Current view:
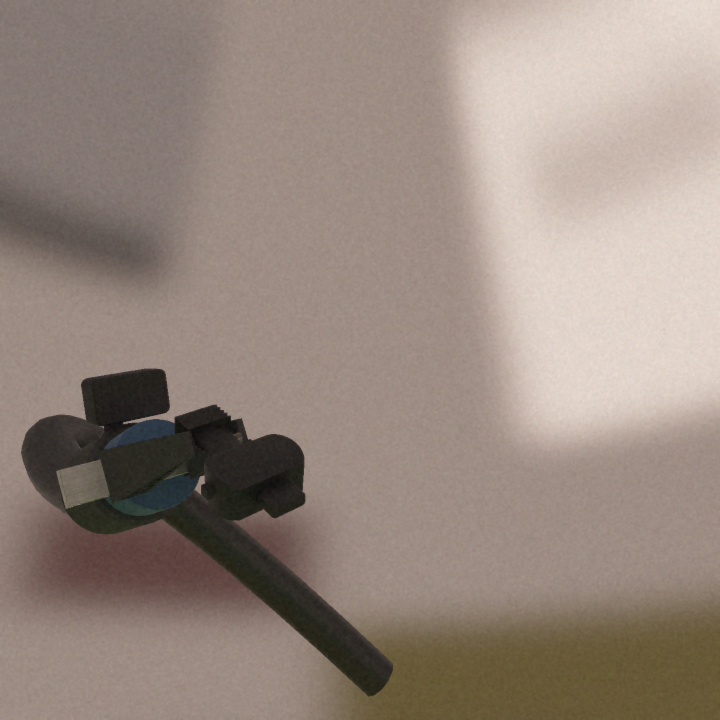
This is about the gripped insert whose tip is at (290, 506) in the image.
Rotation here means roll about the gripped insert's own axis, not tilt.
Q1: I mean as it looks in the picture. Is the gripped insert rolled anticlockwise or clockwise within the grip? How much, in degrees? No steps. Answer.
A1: 5.8° anticlockwise
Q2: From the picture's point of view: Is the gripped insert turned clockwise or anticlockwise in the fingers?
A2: anticlockwise
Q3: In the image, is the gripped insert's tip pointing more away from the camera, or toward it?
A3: toward
